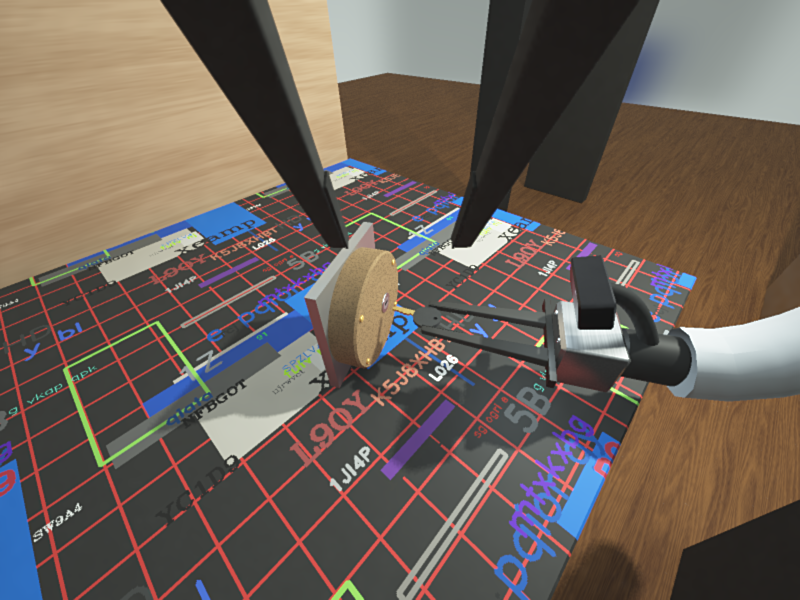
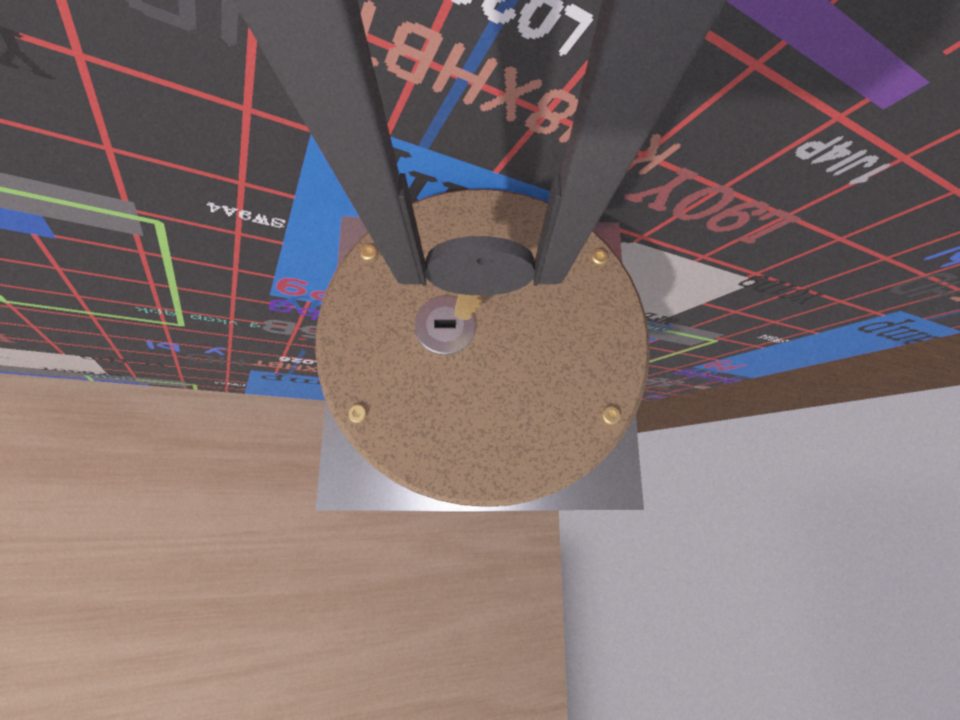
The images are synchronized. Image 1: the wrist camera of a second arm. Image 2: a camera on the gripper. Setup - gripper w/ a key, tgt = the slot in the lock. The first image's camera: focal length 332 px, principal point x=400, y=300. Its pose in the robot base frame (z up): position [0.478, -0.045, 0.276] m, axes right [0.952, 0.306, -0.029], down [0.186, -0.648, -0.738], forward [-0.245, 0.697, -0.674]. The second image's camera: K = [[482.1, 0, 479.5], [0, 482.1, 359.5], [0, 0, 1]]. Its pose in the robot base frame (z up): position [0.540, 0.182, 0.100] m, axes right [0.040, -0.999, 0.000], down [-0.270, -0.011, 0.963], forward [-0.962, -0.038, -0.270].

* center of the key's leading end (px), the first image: x=392, y=308
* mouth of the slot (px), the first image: x=386, y=302
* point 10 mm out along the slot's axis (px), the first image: x=395, y=304
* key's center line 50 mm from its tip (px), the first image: x=440, y=320
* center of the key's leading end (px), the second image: x=464, y=316
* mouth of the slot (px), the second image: x=445, y=324
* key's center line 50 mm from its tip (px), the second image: x=487, y=244
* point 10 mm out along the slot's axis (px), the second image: x=444, y=313
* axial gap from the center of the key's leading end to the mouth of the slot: 9.6 mm
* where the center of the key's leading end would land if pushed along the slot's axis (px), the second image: x=464, y=325
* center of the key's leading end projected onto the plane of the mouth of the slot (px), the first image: x=383, y=306

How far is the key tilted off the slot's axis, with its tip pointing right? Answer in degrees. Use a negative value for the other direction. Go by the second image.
-6

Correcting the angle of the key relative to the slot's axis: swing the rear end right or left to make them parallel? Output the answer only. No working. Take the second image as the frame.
left

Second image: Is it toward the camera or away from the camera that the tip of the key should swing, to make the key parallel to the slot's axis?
toward

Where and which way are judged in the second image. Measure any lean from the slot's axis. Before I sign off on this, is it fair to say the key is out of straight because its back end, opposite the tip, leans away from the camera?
No

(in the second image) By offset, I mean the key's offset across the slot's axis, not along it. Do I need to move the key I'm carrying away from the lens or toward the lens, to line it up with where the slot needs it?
I need to move it away from the lens.

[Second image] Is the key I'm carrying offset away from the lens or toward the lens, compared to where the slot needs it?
It's offset toward the lens.

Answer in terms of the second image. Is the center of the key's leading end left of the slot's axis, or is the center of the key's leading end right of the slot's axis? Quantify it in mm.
right, 6.7 mm

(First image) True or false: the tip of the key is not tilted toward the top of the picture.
False

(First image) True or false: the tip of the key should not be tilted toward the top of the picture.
True
